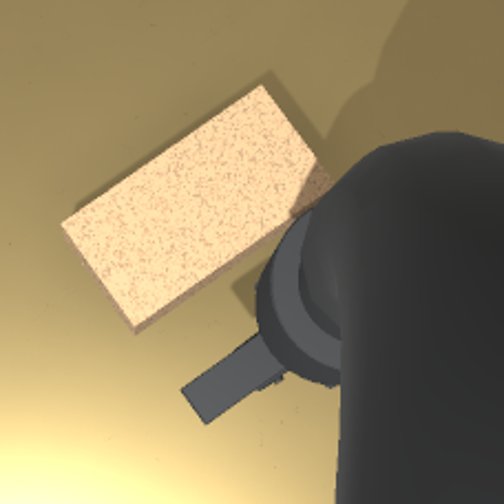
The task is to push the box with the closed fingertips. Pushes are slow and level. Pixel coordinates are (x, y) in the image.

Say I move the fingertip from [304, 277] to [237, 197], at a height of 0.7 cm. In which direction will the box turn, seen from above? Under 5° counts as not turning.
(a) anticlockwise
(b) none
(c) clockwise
a
